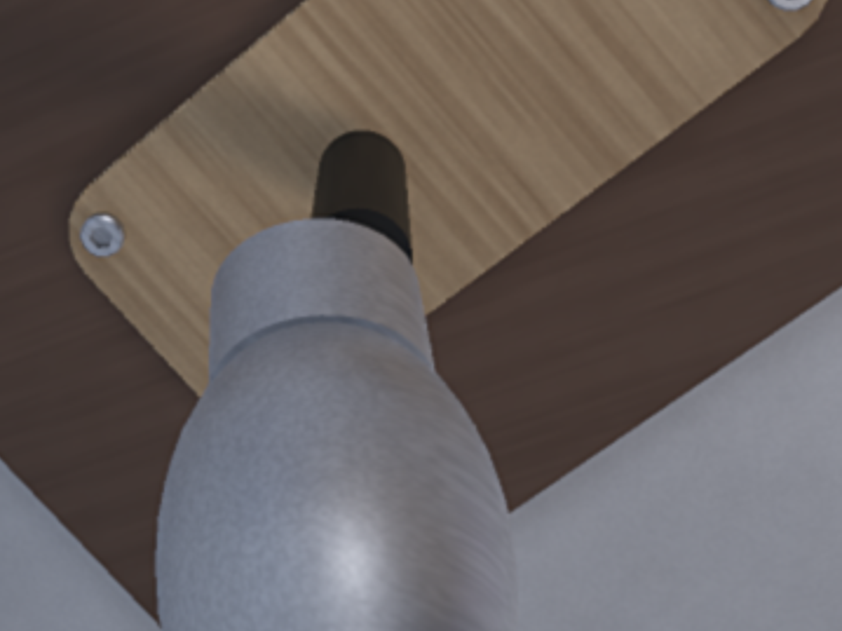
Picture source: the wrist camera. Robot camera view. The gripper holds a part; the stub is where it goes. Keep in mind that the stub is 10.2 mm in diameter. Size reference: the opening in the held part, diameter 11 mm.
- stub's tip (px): (358, 259)
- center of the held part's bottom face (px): (314, 297)
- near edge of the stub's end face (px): (363, 208)
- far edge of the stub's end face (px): (354, 309)
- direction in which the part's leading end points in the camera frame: [0.00, -0.54, 0.84]
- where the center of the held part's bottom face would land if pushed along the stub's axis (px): (318, 262)
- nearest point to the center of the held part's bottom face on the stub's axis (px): (357, 293)
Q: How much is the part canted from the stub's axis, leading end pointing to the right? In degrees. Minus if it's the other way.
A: -7.2
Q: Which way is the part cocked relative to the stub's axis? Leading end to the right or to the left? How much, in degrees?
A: left, 7.2°
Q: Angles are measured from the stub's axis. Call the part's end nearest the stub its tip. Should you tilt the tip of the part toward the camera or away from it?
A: away
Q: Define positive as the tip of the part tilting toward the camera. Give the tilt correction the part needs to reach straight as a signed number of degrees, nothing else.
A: -19.4
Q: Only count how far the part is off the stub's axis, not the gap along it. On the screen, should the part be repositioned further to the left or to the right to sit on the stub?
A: It should be repositioned further to the right.
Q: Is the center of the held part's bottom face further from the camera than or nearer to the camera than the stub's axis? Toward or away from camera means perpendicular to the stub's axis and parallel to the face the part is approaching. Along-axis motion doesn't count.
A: further
